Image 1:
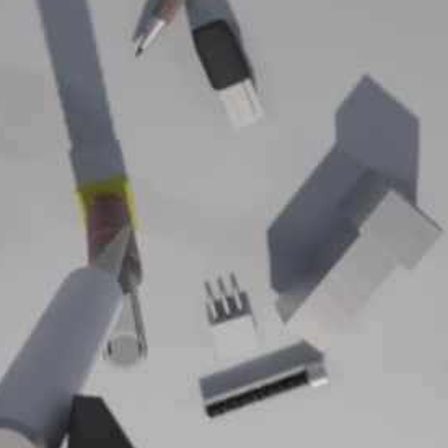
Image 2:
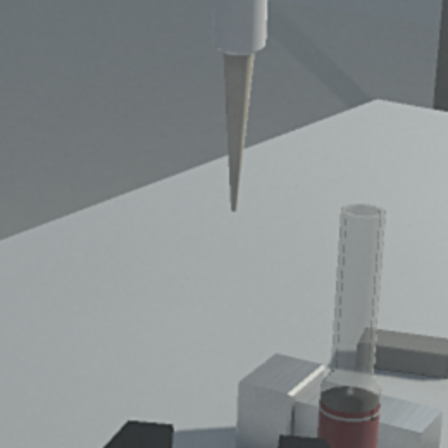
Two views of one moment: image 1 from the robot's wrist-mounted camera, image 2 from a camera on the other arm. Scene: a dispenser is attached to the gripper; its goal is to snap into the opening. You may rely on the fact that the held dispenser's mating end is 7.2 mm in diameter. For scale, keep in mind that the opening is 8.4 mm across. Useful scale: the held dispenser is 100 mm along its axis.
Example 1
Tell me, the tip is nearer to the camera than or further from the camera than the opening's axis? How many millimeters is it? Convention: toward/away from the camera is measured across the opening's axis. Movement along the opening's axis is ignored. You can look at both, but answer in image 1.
32 mm nearer
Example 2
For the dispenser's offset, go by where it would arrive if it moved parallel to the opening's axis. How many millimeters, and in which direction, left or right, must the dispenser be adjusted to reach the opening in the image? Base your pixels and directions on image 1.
5 mm, left
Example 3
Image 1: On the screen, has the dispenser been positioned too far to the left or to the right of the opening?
It has been positioned too far to the right.
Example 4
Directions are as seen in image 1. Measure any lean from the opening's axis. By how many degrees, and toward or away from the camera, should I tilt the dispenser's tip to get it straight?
4 degrees, toward the camera.
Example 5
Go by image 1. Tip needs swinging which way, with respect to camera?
Toward the camera.
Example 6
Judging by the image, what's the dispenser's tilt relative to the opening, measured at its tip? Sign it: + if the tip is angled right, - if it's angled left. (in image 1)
12°
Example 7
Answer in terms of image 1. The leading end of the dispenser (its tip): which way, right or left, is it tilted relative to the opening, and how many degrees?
Right, 12°
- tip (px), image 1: x=127, y=227
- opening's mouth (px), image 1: x=125, y=351
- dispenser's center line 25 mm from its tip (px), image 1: x=108, y=263
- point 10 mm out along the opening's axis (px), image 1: x=127, y=370
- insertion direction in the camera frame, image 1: [0.03, -0.45, 0.89]
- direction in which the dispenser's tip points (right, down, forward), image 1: [0.24, -0.42, 0.88]
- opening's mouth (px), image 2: x=363, y=210
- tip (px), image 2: x=233, y=210
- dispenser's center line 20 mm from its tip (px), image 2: x=236, y=135
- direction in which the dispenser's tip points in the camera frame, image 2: [-0.04, 0.80, 0.59]
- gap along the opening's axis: 0 mm
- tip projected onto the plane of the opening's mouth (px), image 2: x=233, y=211
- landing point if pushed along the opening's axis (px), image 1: x=127, y=226
